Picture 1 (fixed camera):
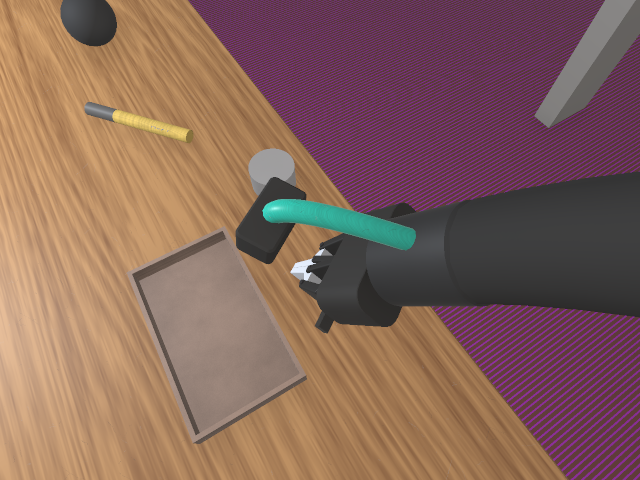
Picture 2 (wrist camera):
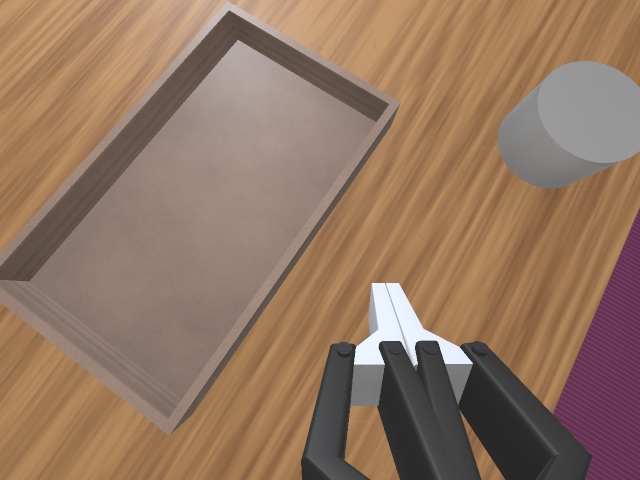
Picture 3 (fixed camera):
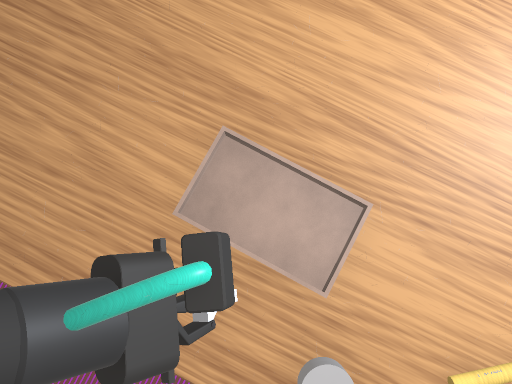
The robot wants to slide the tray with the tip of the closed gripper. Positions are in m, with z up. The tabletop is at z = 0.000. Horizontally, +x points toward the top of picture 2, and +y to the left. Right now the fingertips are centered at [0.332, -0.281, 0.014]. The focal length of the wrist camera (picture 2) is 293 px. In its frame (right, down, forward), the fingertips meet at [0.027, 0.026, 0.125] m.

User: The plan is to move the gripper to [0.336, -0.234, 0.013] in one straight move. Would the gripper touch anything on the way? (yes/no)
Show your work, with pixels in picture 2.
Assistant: Path of the gripper's tip: [383, 301] to [272, 291]
Height above the table: 0.014 m to 0.013 m
After 0.038 m, a finger hits the tray at [279, 275].
Answer: yes

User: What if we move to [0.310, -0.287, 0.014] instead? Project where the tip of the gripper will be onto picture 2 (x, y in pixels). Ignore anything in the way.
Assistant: [401, 356]
